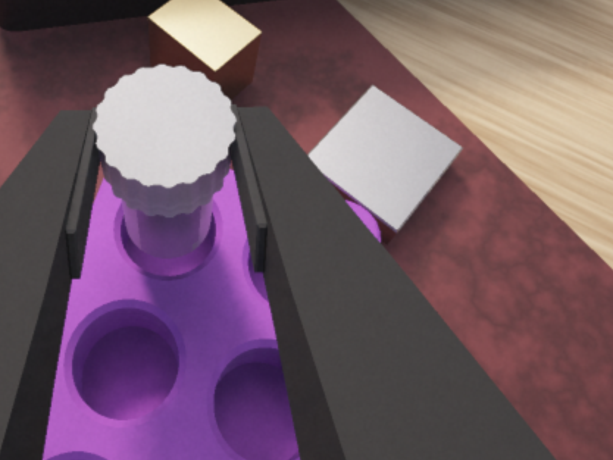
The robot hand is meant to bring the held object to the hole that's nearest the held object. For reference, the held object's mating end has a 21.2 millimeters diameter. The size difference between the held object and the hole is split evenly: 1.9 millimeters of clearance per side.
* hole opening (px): (168, 226)
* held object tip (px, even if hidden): (168, 218)
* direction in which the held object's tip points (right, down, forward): [-0.04, 0.51, 0.86]
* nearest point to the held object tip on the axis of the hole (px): (168, 216)

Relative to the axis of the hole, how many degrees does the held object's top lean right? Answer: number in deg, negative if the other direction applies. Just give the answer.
0

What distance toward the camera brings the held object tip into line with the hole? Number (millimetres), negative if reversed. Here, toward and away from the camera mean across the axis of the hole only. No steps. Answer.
-0.6

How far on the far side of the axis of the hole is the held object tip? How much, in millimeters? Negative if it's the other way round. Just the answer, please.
-0.6
